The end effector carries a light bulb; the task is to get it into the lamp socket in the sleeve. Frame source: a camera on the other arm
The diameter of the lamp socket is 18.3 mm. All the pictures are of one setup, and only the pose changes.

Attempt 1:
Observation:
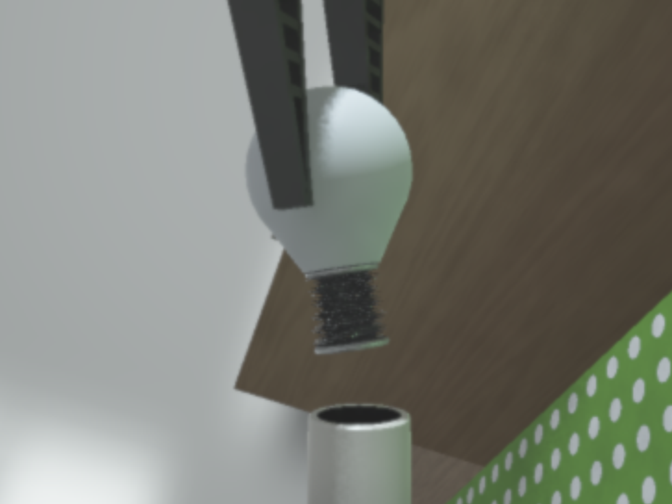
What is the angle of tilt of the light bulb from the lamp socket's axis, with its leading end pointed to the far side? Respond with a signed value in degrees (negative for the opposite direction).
-4
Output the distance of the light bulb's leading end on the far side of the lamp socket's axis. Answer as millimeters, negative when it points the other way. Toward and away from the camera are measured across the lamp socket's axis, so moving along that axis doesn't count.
-2
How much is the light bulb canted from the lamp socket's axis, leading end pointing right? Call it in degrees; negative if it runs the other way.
8
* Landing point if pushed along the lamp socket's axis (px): (352, 417)
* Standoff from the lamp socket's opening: 14 mm

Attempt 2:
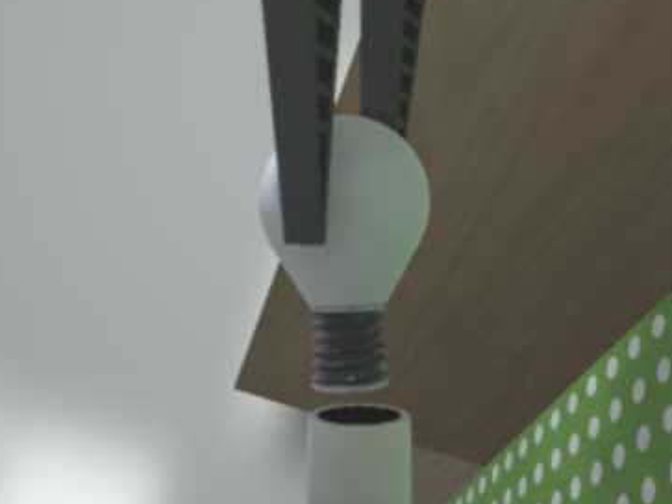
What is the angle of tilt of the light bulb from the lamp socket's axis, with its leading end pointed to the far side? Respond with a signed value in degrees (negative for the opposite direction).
-1
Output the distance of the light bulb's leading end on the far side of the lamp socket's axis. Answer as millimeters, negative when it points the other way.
-3
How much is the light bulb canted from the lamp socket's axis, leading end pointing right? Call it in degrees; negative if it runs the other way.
2
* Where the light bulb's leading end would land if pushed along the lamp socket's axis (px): (350, 417)
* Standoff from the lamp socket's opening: 6 mm

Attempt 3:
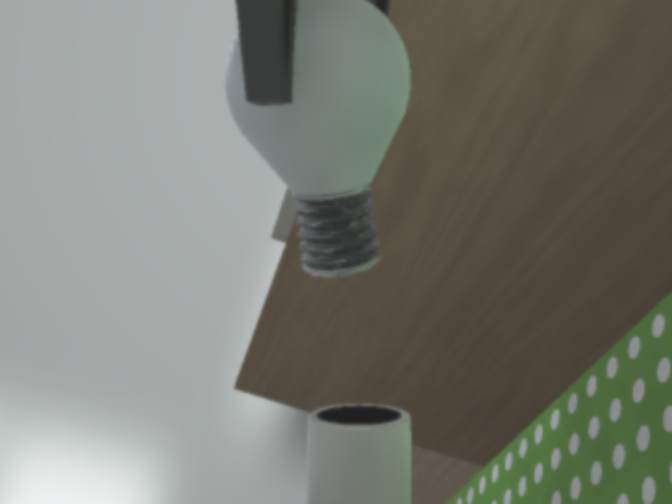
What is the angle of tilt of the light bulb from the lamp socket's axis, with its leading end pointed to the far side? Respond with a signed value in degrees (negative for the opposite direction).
16
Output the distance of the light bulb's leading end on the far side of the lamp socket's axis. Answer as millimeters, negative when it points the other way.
-9
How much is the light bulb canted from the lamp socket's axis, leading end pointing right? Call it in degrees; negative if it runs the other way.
7
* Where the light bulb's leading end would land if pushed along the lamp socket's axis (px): (341, 425)
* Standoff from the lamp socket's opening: 32 mm

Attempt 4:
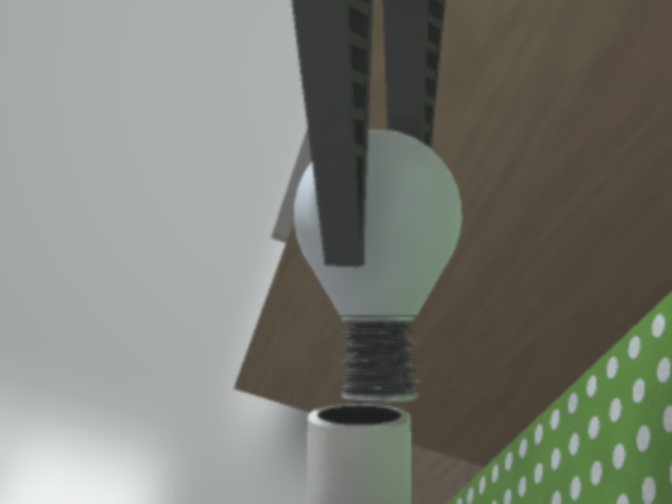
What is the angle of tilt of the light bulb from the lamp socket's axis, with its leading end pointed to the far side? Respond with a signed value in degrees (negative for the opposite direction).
-5
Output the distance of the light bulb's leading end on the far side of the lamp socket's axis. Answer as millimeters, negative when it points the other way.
-2
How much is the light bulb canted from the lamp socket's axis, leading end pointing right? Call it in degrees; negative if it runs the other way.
0
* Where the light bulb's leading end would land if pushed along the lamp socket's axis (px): (379, 416)
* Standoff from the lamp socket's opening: 4 mm
